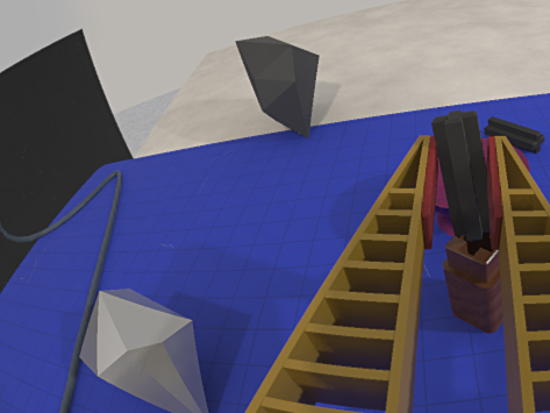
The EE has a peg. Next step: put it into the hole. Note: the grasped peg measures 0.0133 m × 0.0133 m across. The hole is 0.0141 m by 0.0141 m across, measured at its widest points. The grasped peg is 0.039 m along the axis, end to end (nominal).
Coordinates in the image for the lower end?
[475, 231]
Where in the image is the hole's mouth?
[478, 239]
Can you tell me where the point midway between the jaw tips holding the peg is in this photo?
[462, 153]
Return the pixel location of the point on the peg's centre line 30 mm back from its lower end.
[459, 143]
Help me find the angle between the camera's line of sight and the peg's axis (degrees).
61 degrees
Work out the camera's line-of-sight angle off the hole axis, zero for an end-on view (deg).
45 degrees
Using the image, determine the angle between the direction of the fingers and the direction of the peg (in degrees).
109 degrees
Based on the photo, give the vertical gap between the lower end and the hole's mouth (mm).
4 mm
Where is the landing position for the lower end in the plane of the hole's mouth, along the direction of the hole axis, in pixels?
[476, 240]
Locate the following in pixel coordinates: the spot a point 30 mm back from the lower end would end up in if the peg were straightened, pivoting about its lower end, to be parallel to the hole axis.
[467, 154]
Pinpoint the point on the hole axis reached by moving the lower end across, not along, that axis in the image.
[477, 230]
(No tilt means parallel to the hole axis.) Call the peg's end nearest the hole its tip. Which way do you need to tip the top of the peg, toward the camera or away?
toward
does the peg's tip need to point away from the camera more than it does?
yes
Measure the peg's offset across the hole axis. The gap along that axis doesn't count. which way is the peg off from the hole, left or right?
left
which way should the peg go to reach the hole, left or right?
right
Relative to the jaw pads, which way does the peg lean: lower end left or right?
Right
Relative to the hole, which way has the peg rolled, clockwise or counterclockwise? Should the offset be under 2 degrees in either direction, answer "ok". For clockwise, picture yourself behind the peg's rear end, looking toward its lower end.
Counterclockwise
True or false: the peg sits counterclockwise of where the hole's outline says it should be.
True.
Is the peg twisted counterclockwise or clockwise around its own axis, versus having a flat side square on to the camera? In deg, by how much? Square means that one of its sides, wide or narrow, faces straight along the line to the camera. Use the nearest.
Clockwise, 6 degrees
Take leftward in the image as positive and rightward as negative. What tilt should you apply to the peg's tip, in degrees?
4°
